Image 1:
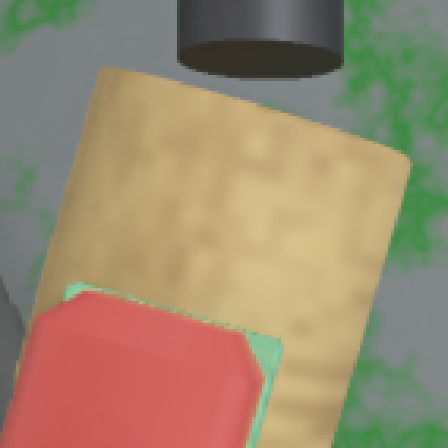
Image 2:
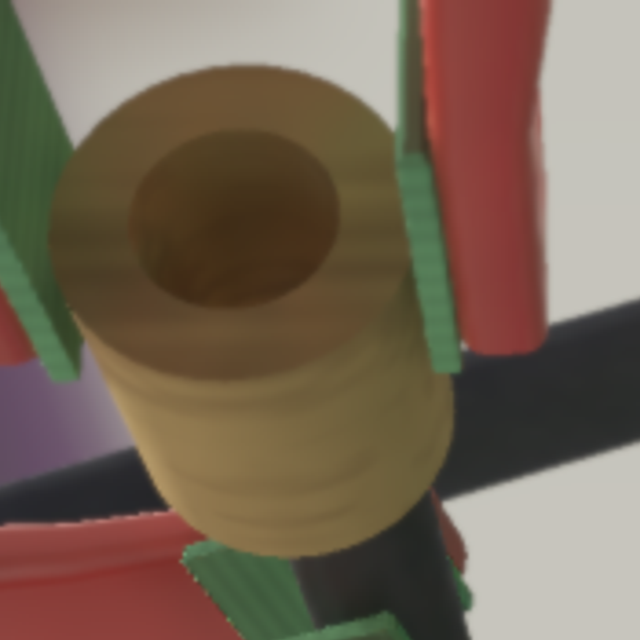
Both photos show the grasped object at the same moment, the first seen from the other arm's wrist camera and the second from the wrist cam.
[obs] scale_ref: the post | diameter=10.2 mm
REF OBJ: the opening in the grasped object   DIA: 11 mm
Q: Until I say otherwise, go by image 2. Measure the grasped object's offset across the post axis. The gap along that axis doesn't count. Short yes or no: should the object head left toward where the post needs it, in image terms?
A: No
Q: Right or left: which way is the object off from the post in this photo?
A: It's off to the left.
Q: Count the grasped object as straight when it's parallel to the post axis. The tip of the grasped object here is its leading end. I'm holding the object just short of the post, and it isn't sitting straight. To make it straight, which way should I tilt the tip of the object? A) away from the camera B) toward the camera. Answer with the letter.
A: B
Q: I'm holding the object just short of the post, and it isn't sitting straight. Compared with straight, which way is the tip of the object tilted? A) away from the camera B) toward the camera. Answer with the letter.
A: A
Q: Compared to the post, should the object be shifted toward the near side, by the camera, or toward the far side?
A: Toward the near side, 0.8 mm.
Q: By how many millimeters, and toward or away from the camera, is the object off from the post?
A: 0.8 mm away from the camera.
